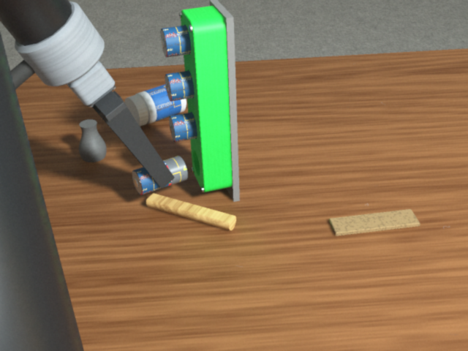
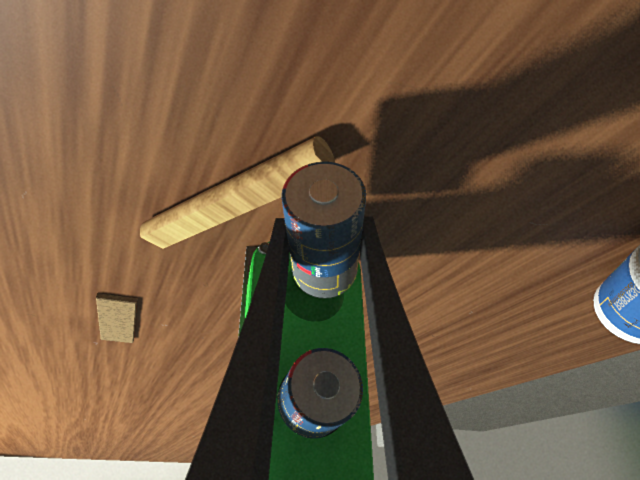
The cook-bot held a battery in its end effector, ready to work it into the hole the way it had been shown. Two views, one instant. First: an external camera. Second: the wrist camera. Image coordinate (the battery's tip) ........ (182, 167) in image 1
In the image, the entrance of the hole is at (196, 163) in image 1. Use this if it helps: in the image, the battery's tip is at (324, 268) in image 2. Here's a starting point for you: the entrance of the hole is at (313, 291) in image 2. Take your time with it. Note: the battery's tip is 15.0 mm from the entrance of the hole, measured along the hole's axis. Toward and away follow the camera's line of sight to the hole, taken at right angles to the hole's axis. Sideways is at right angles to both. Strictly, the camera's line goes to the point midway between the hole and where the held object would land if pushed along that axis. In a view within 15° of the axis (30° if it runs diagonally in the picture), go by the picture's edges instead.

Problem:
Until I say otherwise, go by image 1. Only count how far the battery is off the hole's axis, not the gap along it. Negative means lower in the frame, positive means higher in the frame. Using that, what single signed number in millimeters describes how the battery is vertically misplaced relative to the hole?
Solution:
-1.9 mm
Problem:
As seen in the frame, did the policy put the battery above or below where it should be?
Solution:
Below
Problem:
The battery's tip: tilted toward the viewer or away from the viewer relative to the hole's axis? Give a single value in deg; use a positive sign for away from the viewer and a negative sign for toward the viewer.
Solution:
11
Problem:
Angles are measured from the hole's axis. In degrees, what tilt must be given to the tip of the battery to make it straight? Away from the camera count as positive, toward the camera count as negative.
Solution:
-11°
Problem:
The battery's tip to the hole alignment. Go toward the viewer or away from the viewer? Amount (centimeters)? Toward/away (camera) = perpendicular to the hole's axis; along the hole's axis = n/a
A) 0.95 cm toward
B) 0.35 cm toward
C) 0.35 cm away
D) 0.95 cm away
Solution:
B
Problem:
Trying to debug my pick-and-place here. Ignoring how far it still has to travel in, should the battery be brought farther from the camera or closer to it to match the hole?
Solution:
Closer
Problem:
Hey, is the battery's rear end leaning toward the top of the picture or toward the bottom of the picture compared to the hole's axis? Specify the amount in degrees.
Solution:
down, 7°
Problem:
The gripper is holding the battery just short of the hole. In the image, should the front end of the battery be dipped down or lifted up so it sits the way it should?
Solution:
down
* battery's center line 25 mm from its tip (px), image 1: (159, 175)
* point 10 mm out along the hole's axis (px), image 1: (187, 165)
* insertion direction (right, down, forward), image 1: [0.95, -0.19, 0.24]
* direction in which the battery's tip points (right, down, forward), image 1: [0.86, -0.30, 0.41]
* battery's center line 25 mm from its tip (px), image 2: (324, 236)
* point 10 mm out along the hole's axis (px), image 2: (317, 281)
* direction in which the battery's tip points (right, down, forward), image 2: [0.03, 0.51, 0.86]
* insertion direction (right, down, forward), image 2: [-0.20, 0.50, 0.84]
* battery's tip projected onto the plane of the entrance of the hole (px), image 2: (317, 284)
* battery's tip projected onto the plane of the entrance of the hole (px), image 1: (196, 165)
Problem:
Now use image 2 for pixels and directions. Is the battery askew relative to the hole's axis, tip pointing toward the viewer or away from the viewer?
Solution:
away
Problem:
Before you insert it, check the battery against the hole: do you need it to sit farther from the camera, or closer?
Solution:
Closer
